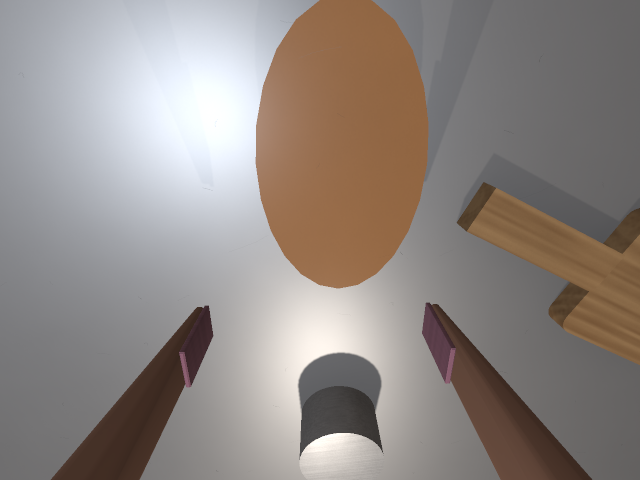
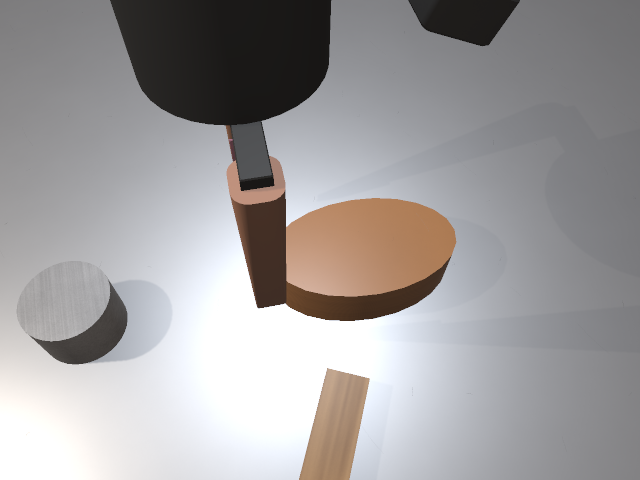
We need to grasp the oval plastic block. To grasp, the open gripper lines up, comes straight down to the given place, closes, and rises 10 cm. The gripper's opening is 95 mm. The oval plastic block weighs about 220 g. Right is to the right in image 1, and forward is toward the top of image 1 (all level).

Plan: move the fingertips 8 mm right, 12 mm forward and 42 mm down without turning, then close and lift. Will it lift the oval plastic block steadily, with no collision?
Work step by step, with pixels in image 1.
Open fingertips: (245, 256) and (417, 254)
Their height above the table: 11 mm
Way in: clear.
The fingers overlap it by 24 mm from their tips.
They meet a corner or a slope.
That's too steep for friction to hold.
Answer: No.

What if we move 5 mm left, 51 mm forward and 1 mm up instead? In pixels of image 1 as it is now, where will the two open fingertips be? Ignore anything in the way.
(183, 212) and (427, 210)

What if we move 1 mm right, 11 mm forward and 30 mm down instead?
(227, 267) and (410, 265)

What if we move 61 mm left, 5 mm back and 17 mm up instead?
(49, 357) and (284, 354)

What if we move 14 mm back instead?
(215, 346) and (420, 343)
